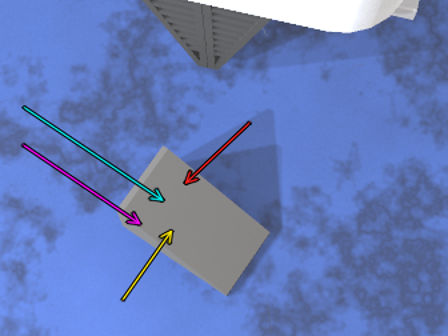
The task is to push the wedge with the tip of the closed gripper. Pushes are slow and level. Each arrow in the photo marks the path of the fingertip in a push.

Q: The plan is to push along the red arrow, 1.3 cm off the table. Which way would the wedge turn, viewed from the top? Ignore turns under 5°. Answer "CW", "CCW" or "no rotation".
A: CCW
